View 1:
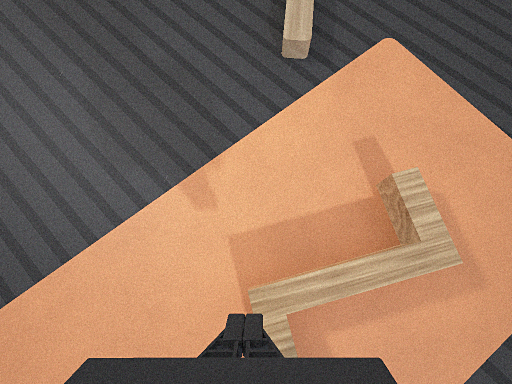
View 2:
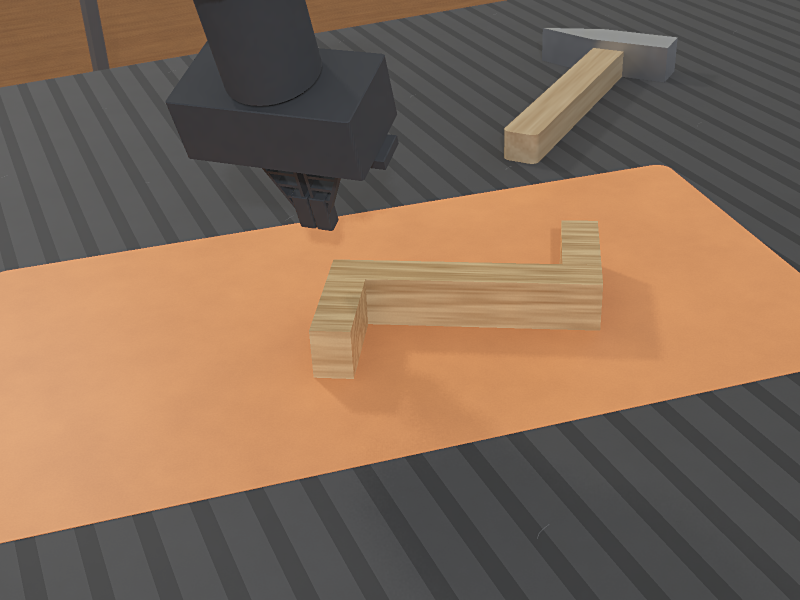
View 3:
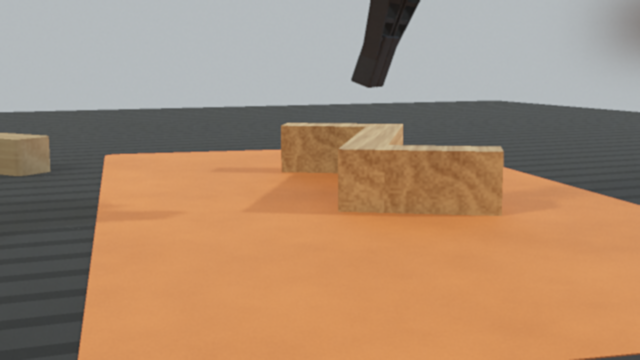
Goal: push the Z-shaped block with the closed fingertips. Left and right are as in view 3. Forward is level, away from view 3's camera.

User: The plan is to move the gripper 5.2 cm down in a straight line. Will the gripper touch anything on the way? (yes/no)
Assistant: yes
